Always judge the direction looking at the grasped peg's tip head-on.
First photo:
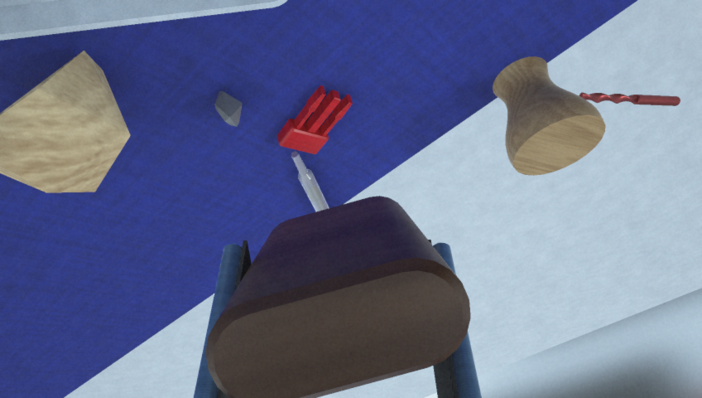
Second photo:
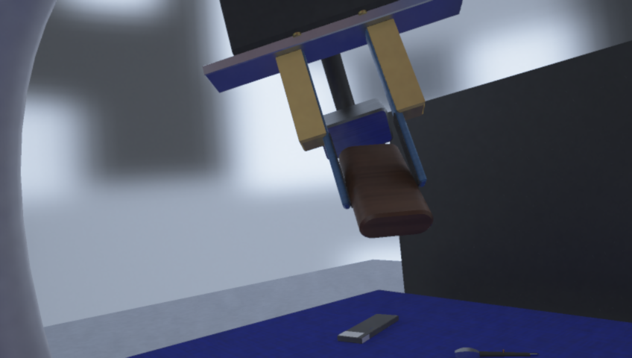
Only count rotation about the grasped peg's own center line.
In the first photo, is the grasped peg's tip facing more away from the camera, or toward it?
away

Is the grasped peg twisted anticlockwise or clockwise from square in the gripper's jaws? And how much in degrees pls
15.4° clockwise
